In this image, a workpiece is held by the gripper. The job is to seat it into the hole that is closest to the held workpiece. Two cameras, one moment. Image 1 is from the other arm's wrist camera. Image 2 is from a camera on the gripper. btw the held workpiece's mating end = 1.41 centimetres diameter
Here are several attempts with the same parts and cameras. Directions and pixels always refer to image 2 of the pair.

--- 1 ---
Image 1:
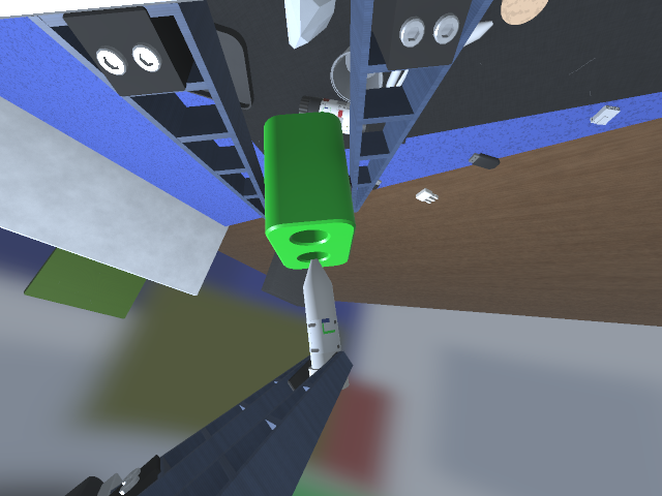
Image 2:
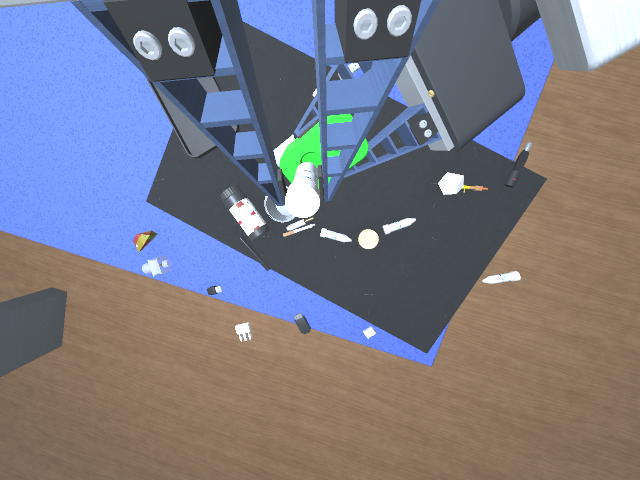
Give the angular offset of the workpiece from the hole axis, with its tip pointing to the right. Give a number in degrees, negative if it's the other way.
3
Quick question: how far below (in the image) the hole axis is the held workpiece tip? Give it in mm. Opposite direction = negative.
1.8
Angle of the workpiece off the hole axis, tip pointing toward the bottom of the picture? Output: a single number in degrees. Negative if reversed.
-5

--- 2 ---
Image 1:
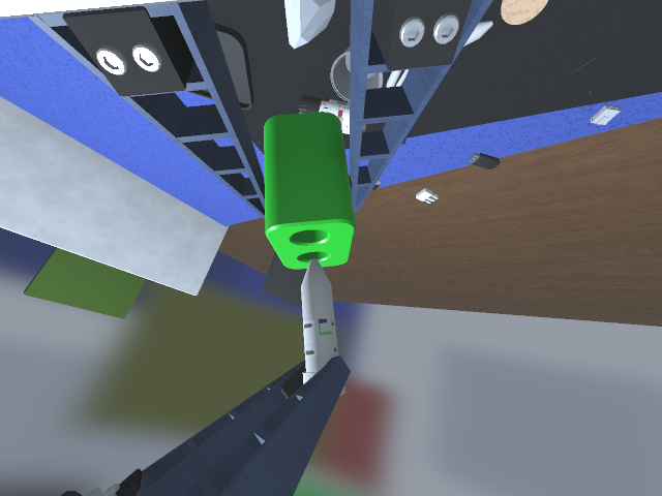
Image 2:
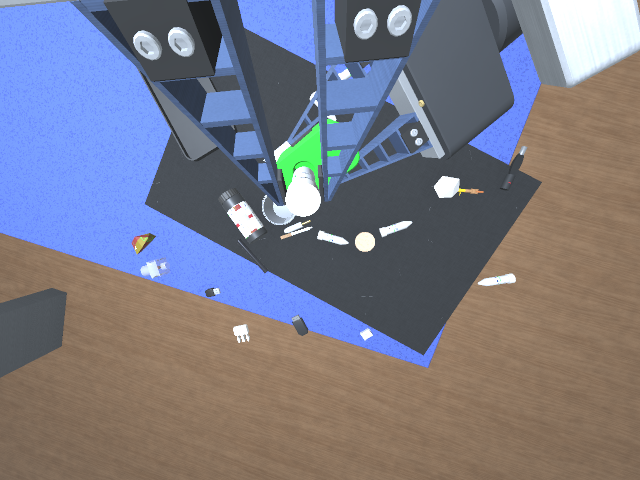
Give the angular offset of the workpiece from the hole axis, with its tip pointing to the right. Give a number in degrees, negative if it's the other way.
0
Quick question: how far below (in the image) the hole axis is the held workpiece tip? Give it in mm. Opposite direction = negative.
0.0
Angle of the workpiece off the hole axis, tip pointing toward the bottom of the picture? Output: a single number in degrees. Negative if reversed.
0

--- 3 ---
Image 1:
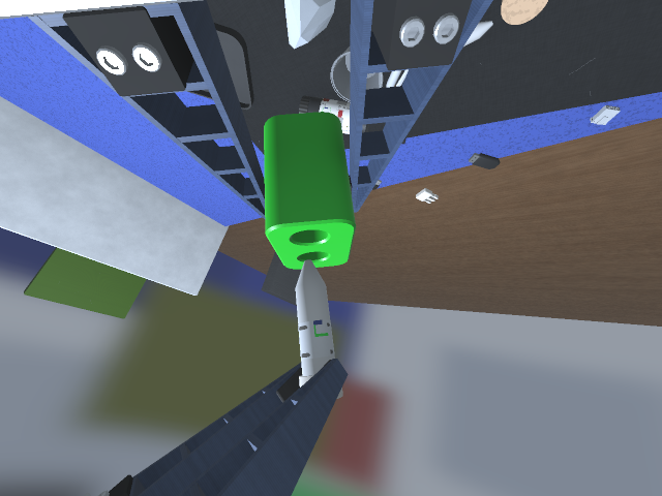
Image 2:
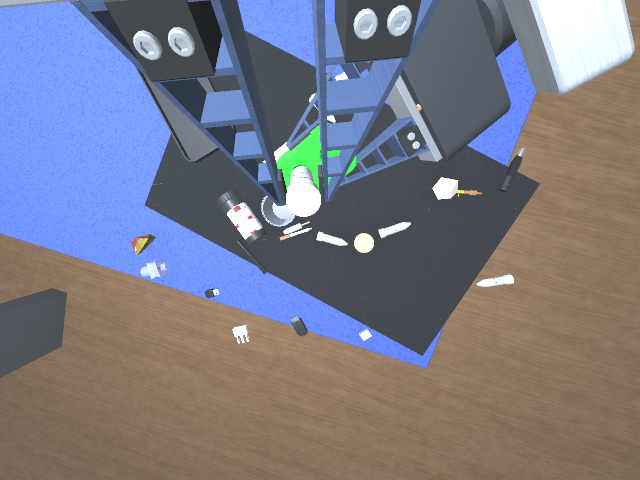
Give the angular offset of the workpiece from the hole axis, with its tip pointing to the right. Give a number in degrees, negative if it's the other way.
-2
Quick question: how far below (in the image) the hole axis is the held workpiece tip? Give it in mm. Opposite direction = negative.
-3.2
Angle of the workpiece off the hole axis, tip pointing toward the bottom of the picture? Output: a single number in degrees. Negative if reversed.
-1
